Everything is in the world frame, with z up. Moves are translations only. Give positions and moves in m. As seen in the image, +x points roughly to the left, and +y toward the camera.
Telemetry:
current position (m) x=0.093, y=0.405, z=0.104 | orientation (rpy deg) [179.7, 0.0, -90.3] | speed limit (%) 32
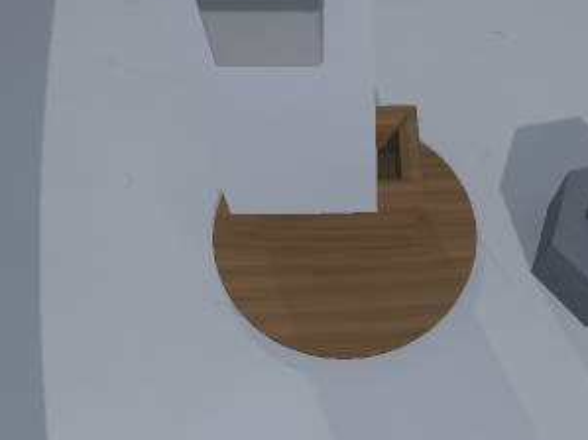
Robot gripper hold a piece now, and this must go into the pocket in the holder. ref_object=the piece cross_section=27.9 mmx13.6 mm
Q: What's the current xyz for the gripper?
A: x=0.093, y=0.405, z=0.104
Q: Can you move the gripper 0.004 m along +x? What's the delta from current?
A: x=0.004, y=0.000, z=0.000
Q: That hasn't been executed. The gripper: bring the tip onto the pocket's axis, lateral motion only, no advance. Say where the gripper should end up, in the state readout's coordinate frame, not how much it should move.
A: x=0.086, y=0.387, z=0.104
